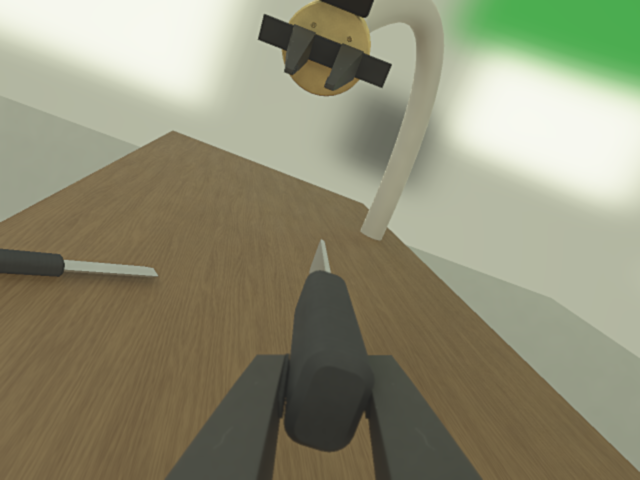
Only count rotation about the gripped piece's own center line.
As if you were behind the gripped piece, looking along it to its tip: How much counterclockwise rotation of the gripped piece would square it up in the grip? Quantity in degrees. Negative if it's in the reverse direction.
20

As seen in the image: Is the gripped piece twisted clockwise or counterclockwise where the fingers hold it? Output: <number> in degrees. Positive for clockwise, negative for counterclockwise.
20
